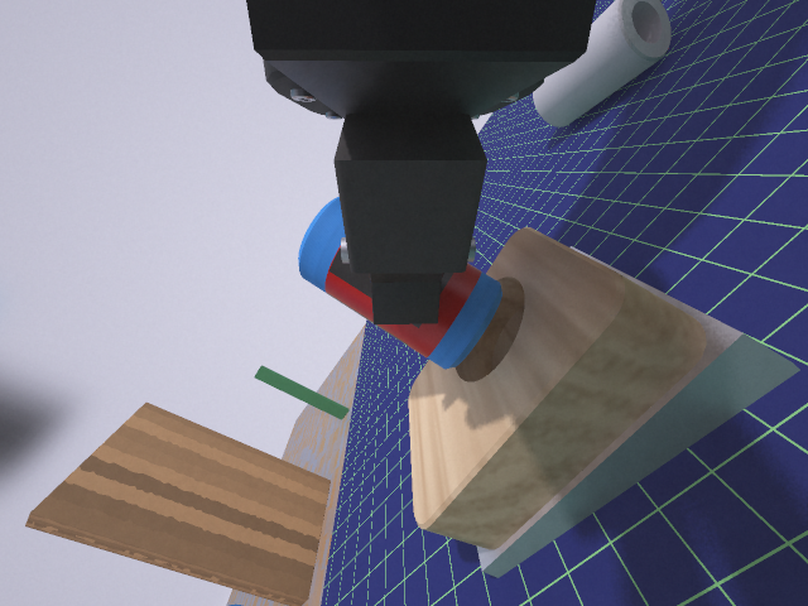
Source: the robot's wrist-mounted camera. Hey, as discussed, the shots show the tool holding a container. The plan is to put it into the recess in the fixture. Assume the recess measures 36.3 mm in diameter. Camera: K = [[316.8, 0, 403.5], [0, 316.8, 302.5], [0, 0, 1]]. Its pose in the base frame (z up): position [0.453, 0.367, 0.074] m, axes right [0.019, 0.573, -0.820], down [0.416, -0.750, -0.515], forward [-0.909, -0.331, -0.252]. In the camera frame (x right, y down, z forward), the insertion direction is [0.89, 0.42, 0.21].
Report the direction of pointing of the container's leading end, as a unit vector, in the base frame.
[0.31, 0.11, -0.94]
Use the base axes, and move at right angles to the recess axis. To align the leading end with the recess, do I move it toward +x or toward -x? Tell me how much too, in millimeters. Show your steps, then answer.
Move toward the bottom of the picture ≈ -1.6 mm, along [0.34, -0.93, -0.12]
Move away from the viewer ≈ 4.0 mm, along [-0.94, -0.33, -0.04]
x: -1.6 × 0.34 + 4.0 × -0.94 = -4.3 mm
Answer: -x, 4.3 mm
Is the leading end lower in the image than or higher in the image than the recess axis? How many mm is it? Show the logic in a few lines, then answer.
Leading end at [476, 329], recess at [485, 327]
Gap along the axis ≈ 4.4 mm
Pushed straight in, it lands at [488, 334]
Its miss has a component of 5.0 px toward the bottom of the picture
Scale that way ≈ 3.17 px/mm
Offset = 5.0 / 3.17 = 1.6 mm
Answer: Lower, 1.6 mm
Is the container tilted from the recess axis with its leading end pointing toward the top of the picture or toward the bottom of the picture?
Down
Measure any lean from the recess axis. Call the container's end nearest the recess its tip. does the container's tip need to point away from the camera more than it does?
yes
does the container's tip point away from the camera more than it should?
no
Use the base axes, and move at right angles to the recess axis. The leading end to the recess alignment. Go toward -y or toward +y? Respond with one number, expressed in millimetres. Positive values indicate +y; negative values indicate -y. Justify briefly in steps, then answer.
Move toward the bottom of the picture ≈ -1.6 mm, along [0.34, -0.93, -0.12]
Move away from the viewer ≈ 4.0 mm, along [-0.94, -0.33, -0.04]
y: -1.6 × -0.93 + 4.0 × -0.33 = 0.2 mm
Answer: +0.2
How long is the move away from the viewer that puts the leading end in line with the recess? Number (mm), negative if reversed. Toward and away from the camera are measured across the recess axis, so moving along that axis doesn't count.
+4.0
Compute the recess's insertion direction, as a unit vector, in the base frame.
[0.00, 0.13, -0.99]
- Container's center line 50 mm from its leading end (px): [342, 245]
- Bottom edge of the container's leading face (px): [452, 366]
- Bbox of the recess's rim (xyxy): [454, 276, 524, 381]
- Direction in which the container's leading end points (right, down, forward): [0.84, 0.53, -0.08]
